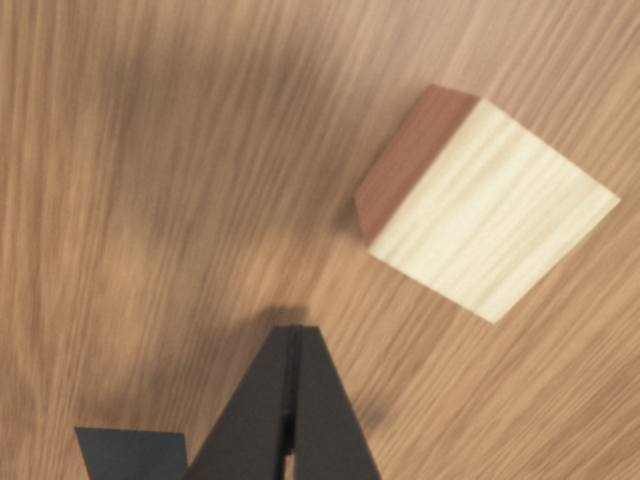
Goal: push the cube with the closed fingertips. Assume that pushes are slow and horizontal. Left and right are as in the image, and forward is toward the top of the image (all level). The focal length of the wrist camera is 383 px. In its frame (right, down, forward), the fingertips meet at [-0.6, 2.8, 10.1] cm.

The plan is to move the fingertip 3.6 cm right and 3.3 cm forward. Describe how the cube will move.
It slides, and turns counterclockwise by about 30° (seen from above).

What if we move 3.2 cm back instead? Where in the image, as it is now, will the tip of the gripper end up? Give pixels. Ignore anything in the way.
[300, 428]

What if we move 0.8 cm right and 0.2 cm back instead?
[328, 351]
